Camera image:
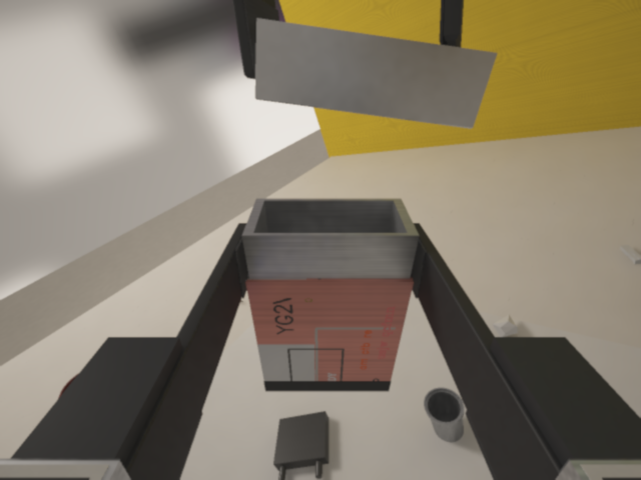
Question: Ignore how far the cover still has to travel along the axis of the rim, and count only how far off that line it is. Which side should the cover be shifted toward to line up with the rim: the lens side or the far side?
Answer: the lens side
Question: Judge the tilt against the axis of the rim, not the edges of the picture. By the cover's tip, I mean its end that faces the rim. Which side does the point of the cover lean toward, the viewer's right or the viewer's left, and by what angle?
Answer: The viewer's left, 6°
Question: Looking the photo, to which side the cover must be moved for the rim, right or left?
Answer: Left
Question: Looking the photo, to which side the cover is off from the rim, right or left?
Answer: Right
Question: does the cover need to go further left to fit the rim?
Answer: yes
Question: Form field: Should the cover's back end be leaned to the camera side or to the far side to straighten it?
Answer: The back end should be leaned 8° to the camera side.
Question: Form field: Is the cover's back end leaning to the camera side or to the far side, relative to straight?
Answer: The back end leans 8° to the far side.
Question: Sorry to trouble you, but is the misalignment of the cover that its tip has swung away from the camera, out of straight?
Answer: No
